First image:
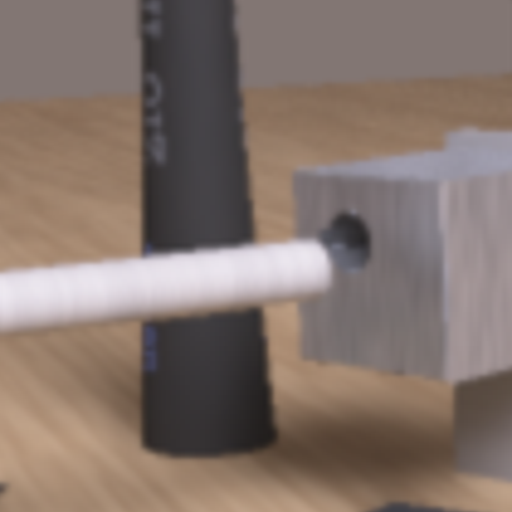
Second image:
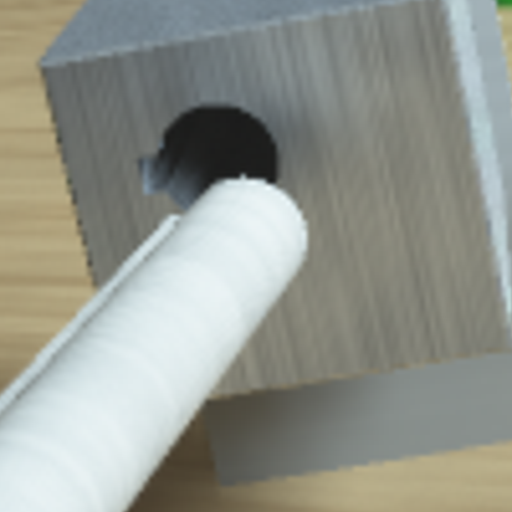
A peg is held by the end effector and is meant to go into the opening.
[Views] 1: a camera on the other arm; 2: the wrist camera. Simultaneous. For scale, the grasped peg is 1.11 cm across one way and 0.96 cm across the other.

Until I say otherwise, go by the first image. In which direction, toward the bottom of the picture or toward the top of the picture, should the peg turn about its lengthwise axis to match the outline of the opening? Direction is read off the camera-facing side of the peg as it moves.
Up
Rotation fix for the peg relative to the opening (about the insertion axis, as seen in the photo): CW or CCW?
CCW
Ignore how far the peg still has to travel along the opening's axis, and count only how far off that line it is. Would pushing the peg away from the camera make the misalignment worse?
No
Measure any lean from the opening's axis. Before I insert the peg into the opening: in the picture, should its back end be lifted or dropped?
Dropped
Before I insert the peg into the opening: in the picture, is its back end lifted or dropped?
Lifted
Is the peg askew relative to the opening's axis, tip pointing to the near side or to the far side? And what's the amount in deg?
10° to the near side
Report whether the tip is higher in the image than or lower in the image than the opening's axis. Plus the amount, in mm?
3.4 mm lower
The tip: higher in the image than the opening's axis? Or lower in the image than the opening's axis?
Lower
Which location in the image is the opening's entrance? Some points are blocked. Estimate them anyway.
(348, 242)
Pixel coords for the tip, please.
(312, 270)
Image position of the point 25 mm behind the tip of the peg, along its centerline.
(176, 285)
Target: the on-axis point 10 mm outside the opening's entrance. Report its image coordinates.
(305, 249)
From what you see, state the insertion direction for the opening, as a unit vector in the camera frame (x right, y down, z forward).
[0.69, -0.17, 0.70]
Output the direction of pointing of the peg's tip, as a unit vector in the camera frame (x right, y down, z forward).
[0.81, -0.12, 0.57]
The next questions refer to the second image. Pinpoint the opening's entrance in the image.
(218, 163)
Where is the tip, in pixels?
(248, 235)
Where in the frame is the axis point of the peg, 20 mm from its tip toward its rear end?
(166, 335)
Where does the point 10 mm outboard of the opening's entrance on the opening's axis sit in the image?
(203, 202)
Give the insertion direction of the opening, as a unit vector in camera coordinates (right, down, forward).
[0.00, -0.20, 0.98]
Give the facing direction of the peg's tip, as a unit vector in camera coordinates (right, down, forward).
[0.18, -0.21, 0.96]
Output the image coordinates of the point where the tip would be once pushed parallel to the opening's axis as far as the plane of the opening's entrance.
(261, 188)
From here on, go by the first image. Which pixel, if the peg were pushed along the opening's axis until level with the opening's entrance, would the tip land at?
(363, 260)
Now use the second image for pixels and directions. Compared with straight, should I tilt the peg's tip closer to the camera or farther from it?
Farther from the camera.
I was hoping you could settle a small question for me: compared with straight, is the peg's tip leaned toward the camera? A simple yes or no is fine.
Yes
